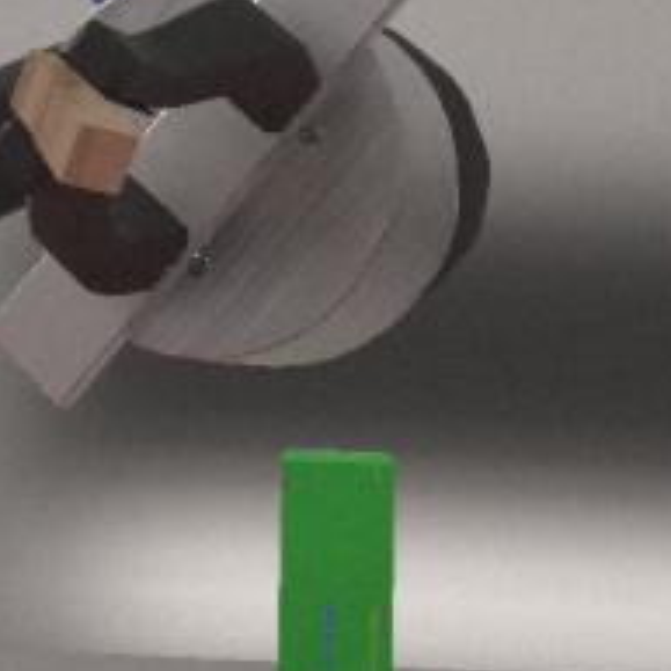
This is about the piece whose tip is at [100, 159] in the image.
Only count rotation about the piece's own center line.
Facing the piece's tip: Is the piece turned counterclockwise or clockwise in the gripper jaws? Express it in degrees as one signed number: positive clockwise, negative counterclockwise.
-20.0
